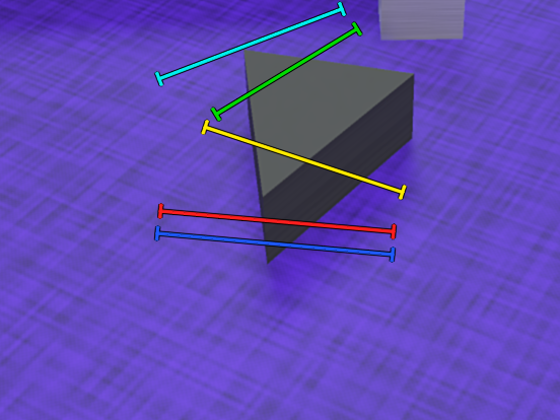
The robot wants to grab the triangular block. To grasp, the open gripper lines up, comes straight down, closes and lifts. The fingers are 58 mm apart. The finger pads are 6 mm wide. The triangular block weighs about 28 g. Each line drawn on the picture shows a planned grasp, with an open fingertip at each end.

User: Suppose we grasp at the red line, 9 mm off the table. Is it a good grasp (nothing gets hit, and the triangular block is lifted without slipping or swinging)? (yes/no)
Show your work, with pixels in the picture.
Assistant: Open fingertips: (160, 211) and (393, 231)
Way in: clear.
The fingers overlap it by 13 mm from their tips.
Width at the pads: 6 mm
Once gripped, the pads press on it about 20° from head-on.
Weight: about 28 g
Center of mass: (309, 135), 33 mm horizontally from the middle of where it's gripped
The pads can hold that.
Answer: yes
